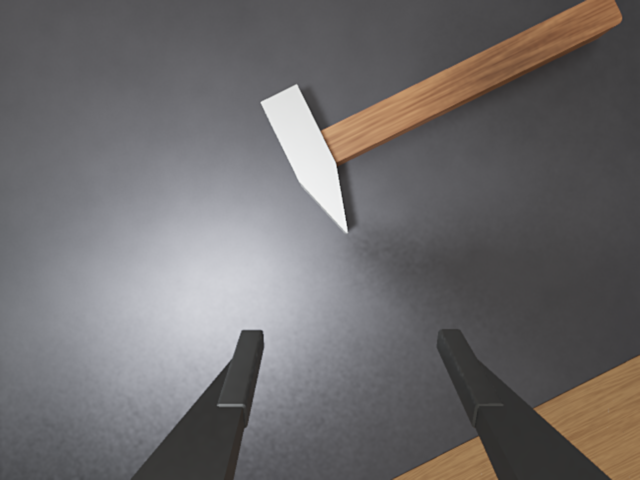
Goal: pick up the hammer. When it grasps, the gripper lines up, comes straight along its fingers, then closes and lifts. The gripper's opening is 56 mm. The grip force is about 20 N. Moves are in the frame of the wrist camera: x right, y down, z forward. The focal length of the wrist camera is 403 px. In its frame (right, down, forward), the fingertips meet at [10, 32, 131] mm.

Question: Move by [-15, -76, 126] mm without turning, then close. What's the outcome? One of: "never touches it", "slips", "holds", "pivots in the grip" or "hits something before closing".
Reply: holds

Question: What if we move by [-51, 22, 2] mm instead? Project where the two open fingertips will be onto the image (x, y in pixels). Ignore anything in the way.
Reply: [110, 405] and [279, 405]

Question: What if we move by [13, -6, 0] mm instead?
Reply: [305, 319] and [478, 319]

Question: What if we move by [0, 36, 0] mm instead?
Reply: [264, 451] and [436, 450]
